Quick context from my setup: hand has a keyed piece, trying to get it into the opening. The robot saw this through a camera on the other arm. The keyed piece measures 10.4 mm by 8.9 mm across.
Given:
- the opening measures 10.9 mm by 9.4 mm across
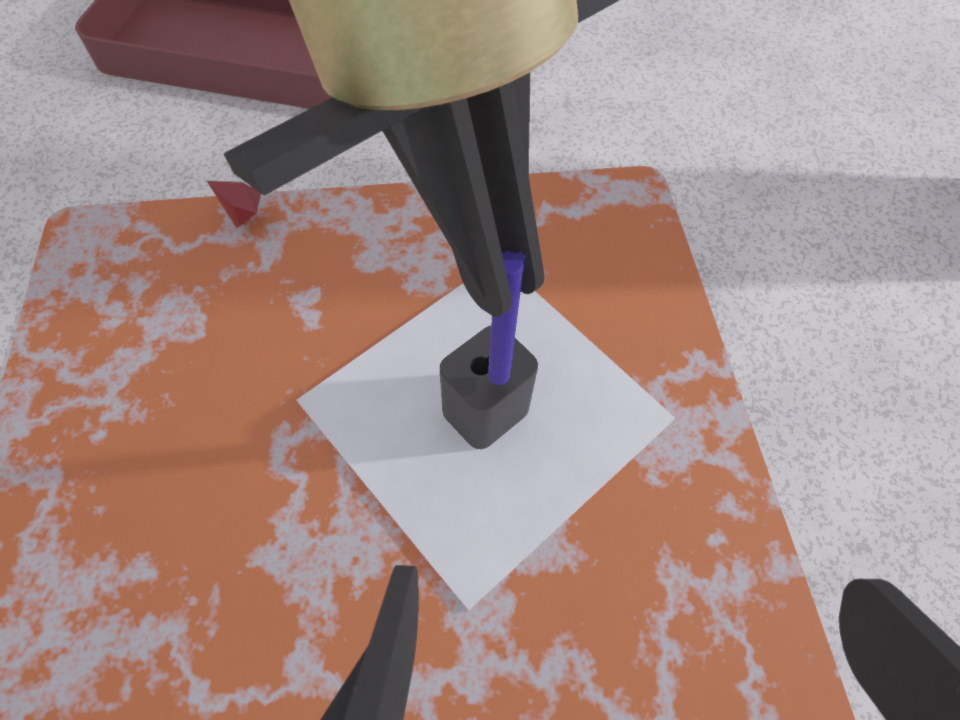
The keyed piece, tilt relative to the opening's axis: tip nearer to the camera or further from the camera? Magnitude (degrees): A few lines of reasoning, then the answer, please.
If it were straight, the keyed piece would be seen about 28° from end-on
It's seen about 27° from end-on
Its top leans 28 - 27 = 1° nearer to the camera, so its tip points further from the camera
=> 1° further
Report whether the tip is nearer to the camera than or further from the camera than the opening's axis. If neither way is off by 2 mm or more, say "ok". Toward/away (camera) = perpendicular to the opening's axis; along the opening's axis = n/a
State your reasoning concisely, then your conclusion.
Tip at (498, 375), opening at (480, 365)
Gap along the axis ≈ 6.9 mm
Pushed straight in, it lands at (498, 383)
Its miss has a component of 15.9 px nearer to the camera
Scale that way ≈ 2.04 px/mm
Offset = 15.9 / 2.04 = 7.8 mm
=> nearer
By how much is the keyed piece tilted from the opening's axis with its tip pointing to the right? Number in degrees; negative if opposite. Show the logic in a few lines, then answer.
Tip at (498, 375)
50 mm back along its center line: (504, 310)
If it were straight, that would be at (505, 310)
The difference has a component of 0.9 px to the left
At about 2.84 px/mm, that's 0.9 / 2.84 = 0.3 mm
Its top leans asin(0.3 / 50) = 0° that way
=> 0
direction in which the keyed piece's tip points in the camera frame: [-0.02, 0.48, 0.88]
